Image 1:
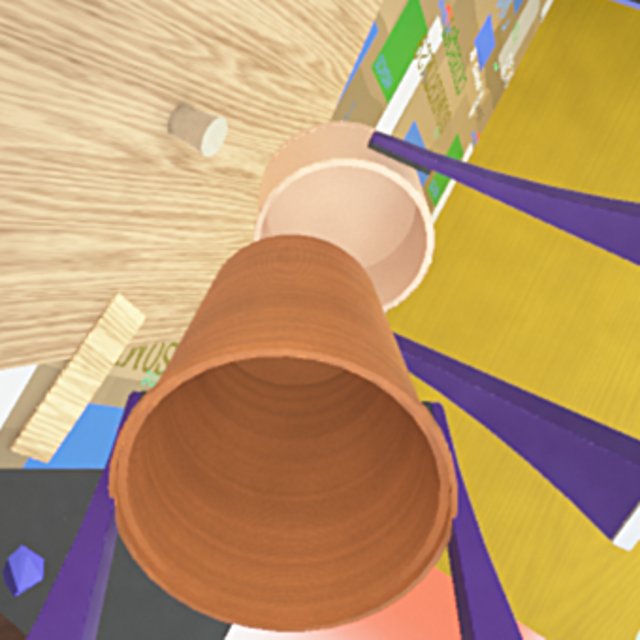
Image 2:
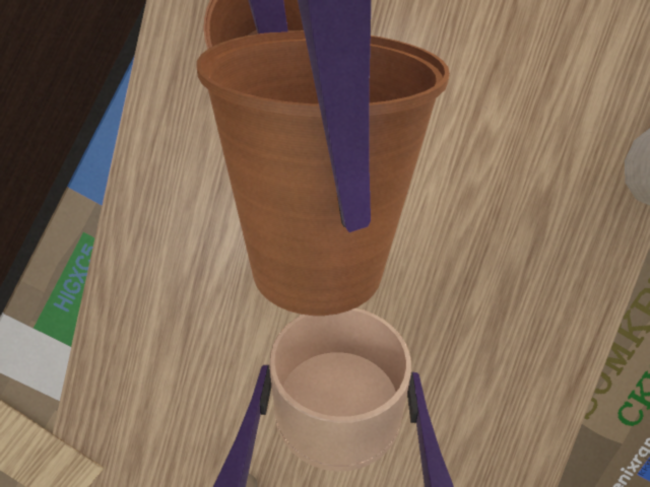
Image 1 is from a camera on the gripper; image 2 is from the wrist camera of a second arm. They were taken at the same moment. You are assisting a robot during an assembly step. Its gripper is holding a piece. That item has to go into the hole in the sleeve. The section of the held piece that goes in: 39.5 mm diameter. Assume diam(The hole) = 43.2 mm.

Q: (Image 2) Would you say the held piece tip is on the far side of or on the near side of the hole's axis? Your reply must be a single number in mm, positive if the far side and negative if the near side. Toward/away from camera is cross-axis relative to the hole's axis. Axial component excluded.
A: +11
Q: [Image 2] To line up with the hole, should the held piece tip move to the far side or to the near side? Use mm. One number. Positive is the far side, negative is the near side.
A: -11
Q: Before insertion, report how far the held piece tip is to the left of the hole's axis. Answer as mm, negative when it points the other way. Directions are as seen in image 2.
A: +8
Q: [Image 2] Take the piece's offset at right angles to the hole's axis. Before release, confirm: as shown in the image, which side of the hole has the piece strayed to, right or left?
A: Left
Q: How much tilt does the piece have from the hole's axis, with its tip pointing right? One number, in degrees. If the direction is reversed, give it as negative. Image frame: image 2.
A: -2
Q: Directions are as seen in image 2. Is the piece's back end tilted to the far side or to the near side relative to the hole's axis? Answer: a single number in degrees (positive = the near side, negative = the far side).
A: -1
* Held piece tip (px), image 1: [292, 313]
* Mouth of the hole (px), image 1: [343, 243]
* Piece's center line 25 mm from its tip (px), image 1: [288, 373]
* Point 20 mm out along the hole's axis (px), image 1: [346, 280]
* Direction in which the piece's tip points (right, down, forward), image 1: [0.06, -0.35, 0.93]
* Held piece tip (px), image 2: [317, 269]
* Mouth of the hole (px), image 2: [340, 357]
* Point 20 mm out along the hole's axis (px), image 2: [341, 315]
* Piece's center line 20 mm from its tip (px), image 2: [319, 215]
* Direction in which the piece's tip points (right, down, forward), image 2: [-0.03, 0.80, 0.60]
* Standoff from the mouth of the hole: 29 mm
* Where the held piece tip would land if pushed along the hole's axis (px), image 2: [317, 331]
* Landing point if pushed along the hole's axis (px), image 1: [294, 255]
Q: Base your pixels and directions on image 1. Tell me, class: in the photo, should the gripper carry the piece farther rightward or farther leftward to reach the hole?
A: It should carry it farther rightward.
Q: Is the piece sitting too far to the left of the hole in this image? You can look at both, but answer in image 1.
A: Yes
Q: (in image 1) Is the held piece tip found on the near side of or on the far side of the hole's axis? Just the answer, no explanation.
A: Far side
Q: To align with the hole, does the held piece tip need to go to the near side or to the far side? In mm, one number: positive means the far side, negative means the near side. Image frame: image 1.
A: -3
